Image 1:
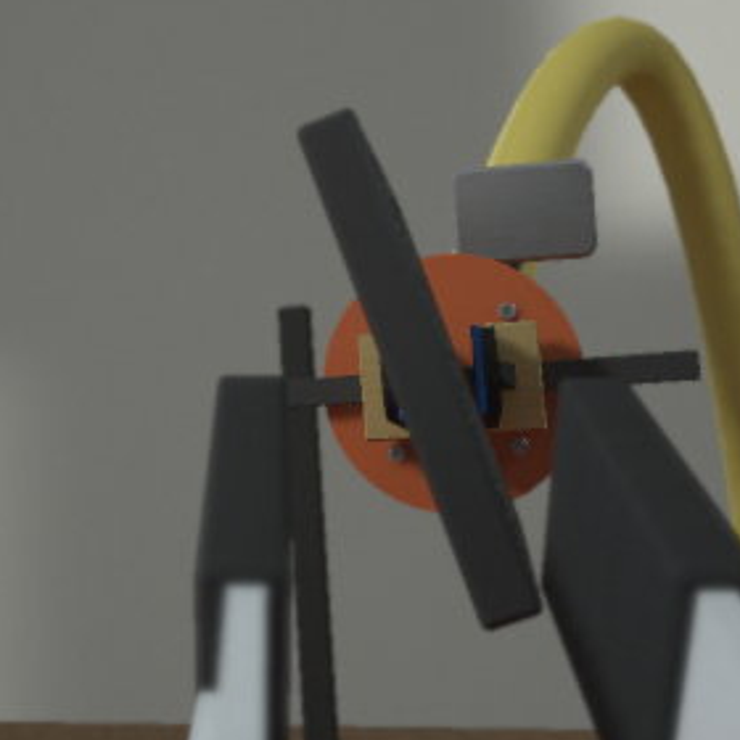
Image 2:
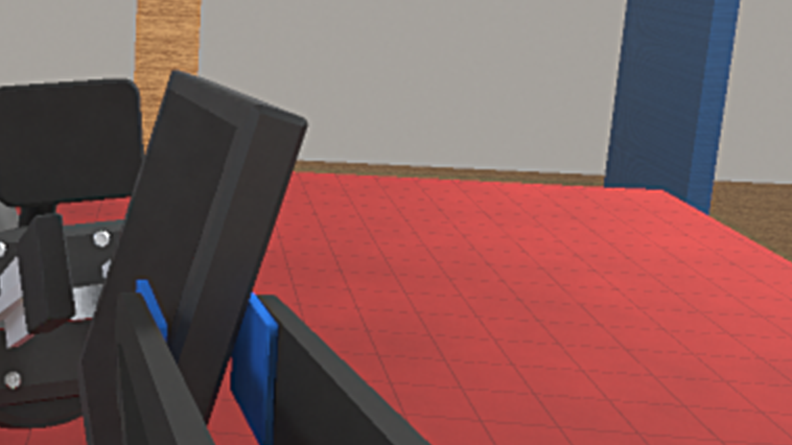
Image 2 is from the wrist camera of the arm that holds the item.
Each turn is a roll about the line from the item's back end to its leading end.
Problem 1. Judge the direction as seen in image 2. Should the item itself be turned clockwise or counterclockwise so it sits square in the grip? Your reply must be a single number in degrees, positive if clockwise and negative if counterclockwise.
-16.0
